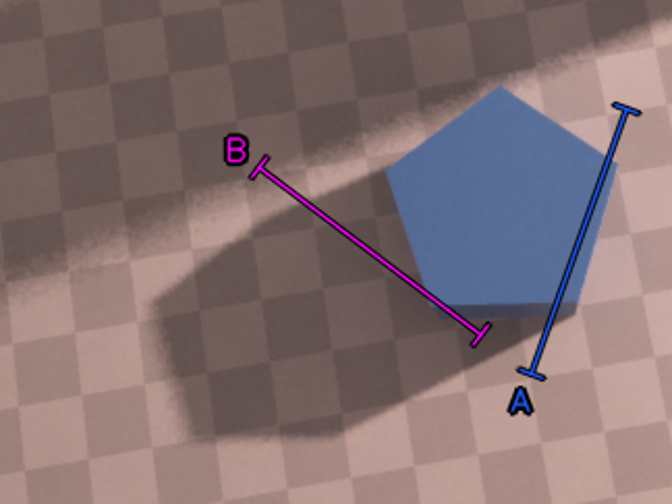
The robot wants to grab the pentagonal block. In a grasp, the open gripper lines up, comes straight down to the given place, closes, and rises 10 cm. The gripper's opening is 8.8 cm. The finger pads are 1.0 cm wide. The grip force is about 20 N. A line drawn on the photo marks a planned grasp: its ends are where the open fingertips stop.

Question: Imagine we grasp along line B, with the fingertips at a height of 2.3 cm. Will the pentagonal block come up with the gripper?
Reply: No
